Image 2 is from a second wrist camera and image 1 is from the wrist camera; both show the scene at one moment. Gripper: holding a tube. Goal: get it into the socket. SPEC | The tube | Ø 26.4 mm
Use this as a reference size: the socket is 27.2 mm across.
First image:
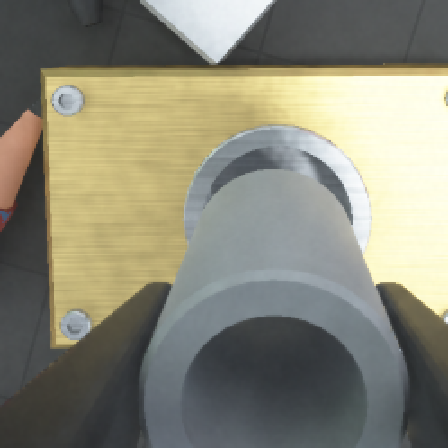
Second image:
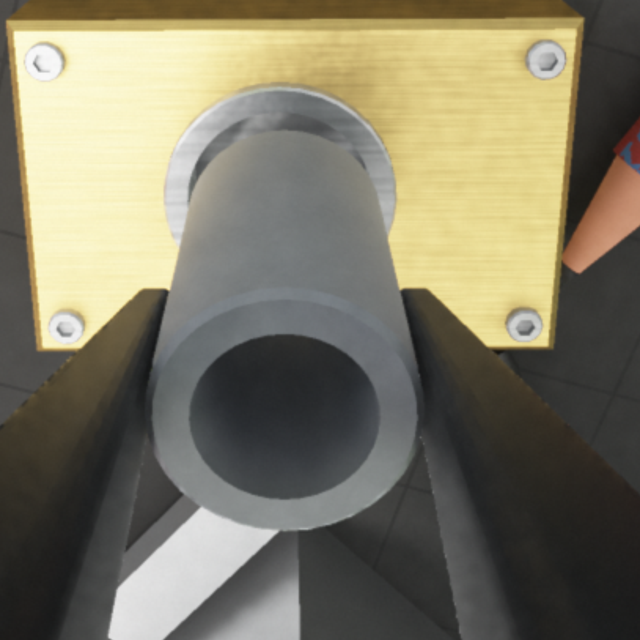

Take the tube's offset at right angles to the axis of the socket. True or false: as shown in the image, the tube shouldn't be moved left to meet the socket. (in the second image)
False
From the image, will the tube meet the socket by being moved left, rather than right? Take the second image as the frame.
Yes
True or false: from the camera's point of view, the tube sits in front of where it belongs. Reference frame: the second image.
True
